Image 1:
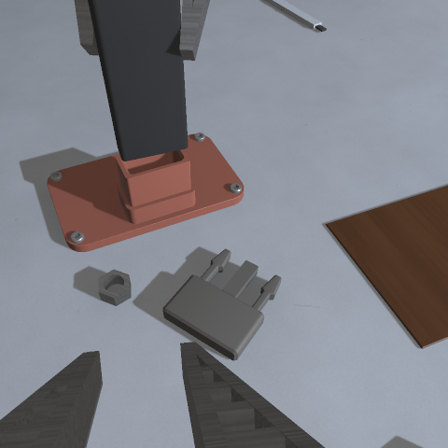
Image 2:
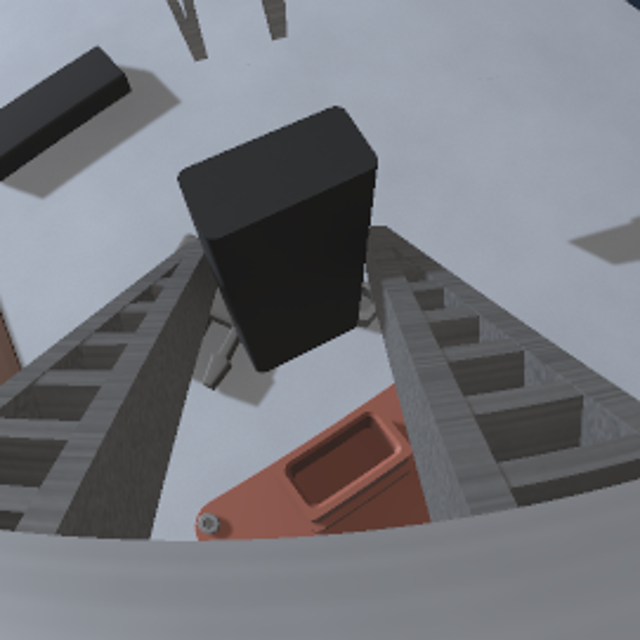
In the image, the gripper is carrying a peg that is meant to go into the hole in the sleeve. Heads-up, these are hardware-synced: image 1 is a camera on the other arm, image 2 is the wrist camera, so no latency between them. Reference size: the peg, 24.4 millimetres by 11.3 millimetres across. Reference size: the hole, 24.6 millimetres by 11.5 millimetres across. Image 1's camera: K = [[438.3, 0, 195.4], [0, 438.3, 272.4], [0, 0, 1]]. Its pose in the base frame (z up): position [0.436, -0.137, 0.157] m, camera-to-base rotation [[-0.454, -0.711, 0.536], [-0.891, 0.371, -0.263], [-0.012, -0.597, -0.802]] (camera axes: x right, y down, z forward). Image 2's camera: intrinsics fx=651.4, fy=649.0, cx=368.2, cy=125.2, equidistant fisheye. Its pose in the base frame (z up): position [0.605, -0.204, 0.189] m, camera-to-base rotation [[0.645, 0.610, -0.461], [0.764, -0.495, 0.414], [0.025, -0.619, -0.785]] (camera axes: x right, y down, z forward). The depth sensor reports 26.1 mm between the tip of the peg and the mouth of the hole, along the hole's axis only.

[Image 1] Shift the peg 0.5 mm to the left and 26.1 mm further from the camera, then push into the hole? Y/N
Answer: No. Tilt the peg's top 2 degrees nearer to the camera, pivoting on its lower end. Turn it 6 degrees anticlockwise, as seen from its top. Then make that move, and slide it straight in.
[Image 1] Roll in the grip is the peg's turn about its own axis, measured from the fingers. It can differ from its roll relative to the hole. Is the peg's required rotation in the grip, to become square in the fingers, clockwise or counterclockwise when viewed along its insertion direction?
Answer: Clockwise
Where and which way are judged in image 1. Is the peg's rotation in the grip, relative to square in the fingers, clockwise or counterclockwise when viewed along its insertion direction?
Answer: Counterclockwise
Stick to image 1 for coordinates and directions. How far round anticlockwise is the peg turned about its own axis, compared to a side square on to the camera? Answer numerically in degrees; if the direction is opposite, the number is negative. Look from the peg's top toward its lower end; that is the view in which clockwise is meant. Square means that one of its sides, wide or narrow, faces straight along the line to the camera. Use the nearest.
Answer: +9
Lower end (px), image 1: (152,146)
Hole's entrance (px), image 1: (152,158)
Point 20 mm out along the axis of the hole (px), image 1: (148,118)
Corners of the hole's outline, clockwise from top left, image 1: (122,157), (173,143), (183,158), (130,173)
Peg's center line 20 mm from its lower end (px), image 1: (145,93)
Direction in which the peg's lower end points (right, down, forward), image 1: [0.03, 0.63, 0.78]
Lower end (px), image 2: (297,328)
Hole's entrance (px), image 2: (343,459)
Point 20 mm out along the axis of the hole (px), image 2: (341,445)
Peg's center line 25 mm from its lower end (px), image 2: (292,285)
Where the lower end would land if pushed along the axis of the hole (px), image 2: (305,364)
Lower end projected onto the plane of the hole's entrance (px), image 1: (158,198)
